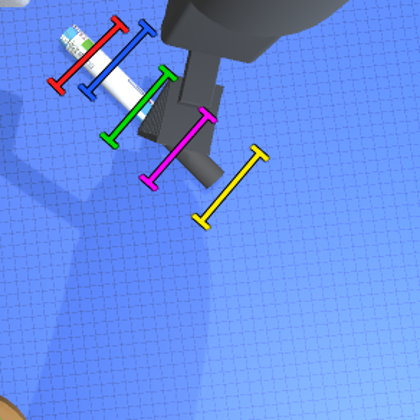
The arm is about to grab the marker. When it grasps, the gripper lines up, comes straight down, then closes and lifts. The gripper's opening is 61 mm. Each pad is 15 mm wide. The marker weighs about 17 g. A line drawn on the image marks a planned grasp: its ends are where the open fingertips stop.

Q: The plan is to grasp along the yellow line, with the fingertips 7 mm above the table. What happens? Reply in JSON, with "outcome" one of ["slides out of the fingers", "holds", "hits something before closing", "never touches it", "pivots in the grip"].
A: {"outcome": "never touches it"}
